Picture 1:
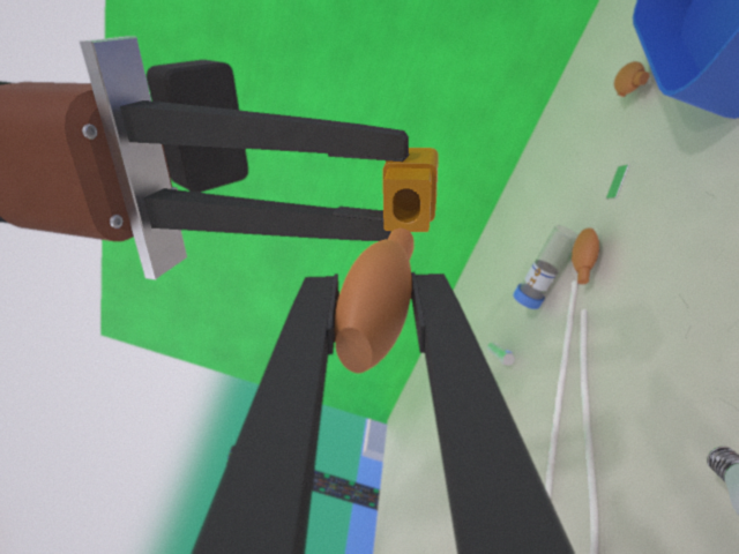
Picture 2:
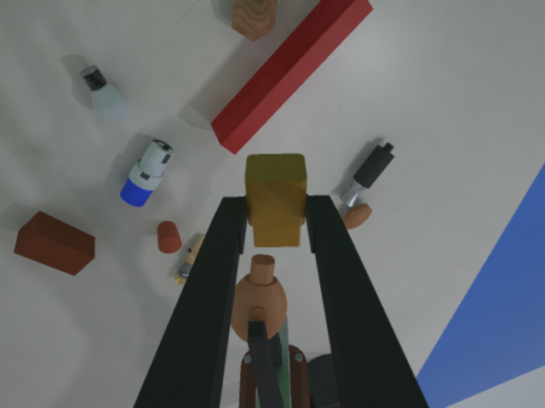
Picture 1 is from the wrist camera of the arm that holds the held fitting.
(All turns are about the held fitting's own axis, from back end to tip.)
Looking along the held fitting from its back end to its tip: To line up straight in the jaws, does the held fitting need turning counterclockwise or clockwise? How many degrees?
2° clockwise
